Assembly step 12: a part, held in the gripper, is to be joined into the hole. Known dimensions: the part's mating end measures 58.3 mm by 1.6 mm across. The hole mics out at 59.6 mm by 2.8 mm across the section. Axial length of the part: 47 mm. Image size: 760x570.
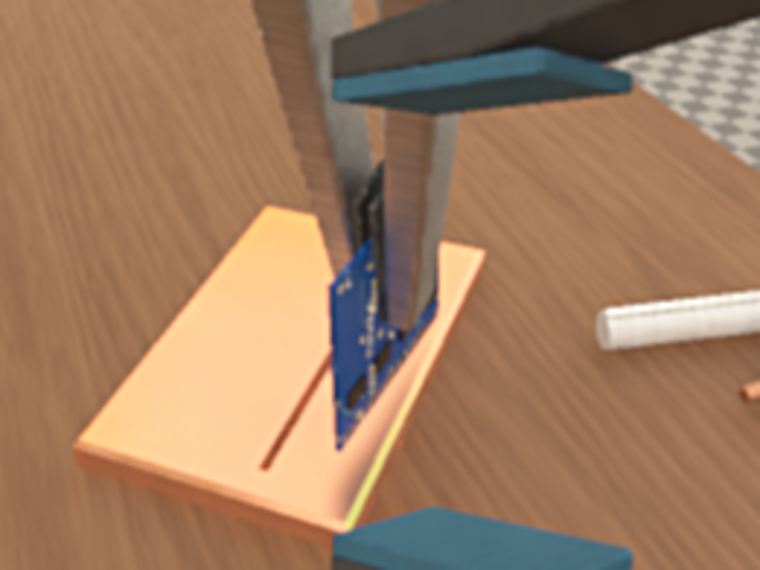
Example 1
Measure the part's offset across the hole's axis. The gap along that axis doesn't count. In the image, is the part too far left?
No
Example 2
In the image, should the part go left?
Yes
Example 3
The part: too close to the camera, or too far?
Too close
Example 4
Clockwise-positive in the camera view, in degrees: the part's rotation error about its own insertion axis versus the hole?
6°
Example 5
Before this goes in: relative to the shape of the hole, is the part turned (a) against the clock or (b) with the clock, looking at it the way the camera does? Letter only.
b
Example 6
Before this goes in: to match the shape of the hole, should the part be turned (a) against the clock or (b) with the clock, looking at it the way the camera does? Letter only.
a
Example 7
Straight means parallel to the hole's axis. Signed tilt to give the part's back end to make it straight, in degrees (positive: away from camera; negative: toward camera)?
-3°
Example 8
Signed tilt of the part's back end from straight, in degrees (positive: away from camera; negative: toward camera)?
+3°
